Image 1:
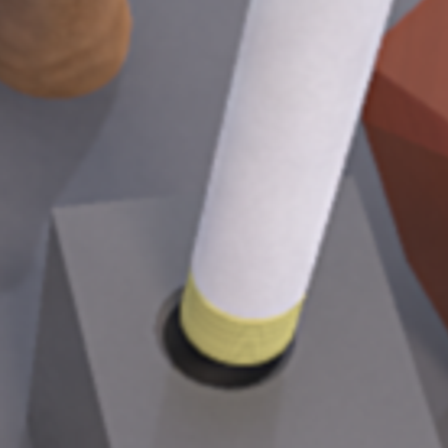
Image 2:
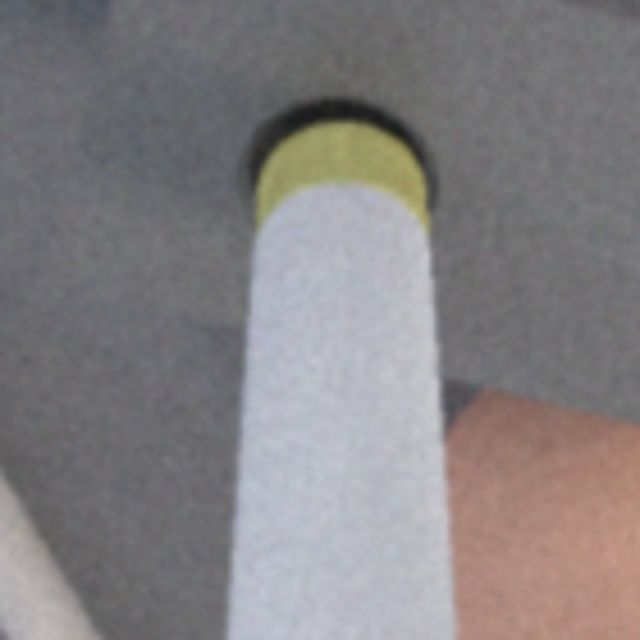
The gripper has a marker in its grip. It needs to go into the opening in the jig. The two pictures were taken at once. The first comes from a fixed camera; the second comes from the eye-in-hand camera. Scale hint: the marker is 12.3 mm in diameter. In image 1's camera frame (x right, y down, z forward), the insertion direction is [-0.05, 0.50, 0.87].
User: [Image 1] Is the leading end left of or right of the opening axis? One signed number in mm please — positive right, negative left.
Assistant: 0.9
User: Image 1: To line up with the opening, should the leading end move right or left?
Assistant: left
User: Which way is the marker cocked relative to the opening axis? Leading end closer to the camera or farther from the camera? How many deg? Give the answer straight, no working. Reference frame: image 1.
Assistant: 1.2° farther
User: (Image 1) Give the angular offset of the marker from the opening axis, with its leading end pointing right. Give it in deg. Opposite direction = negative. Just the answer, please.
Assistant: -0.9
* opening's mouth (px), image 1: (225, 333)
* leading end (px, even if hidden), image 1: (236, 322)
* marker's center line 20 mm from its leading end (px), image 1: (267, 204)
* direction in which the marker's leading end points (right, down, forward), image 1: [-0.06, 0.48, 0.88]
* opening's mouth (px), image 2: (337, 184)
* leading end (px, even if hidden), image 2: (341, 187)
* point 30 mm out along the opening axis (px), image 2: (324, 444)
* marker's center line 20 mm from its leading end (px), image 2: (341, 353)
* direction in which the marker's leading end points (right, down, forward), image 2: [-0.01, -0.58, 0.81]
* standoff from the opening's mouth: 1.9 mm
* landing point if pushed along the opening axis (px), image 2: (342, 173)
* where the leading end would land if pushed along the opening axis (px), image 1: (234, 332)
